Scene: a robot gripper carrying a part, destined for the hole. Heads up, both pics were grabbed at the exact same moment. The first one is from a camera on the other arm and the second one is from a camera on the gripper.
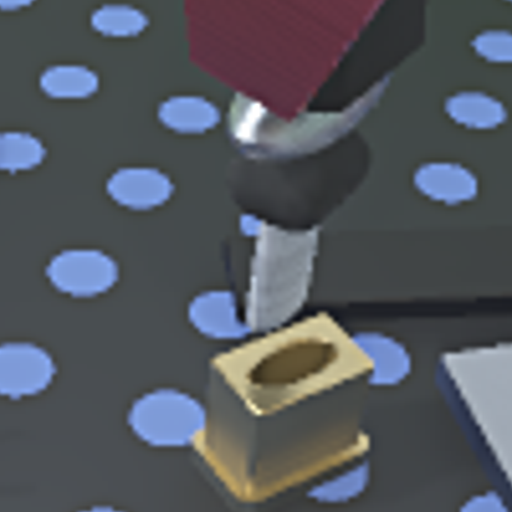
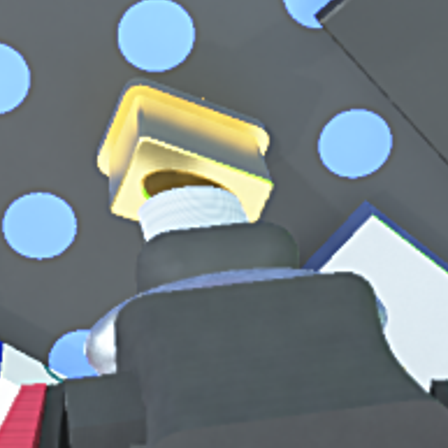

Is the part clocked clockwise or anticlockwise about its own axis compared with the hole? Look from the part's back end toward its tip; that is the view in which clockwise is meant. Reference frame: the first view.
anticlockwise
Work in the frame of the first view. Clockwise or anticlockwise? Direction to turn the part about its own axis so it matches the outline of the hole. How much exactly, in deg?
clockwise, 25°
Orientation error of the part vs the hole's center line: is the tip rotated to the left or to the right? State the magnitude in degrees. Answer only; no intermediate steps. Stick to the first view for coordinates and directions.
left, 1°
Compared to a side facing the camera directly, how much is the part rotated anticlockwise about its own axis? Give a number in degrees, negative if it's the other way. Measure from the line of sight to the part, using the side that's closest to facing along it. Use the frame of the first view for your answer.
-23
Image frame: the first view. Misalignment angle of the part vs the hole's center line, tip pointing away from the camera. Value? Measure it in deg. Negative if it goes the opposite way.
-5
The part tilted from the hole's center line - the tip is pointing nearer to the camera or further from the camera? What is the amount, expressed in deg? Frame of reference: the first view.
nearer, 5°
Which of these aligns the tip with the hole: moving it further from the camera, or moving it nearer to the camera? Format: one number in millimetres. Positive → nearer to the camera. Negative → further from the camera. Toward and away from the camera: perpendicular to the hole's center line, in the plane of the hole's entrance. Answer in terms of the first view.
0.5
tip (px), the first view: (276, 306)
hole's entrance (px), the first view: (293, 361)
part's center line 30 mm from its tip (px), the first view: (302, 155)
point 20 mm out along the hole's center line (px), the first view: (307, 275)
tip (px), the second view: (188, 206)
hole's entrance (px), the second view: (191, 198)
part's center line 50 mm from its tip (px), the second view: (250, 365)
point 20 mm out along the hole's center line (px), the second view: (201, 251)
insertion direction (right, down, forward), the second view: [-0.07, -0.35, 0.94]
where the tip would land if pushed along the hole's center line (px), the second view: (183, 177)
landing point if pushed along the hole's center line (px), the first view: (269, 355)
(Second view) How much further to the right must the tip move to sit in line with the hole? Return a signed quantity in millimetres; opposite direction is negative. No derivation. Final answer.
0.8
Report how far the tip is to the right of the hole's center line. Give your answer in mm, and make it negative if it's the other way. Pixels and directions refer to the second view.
-0.8
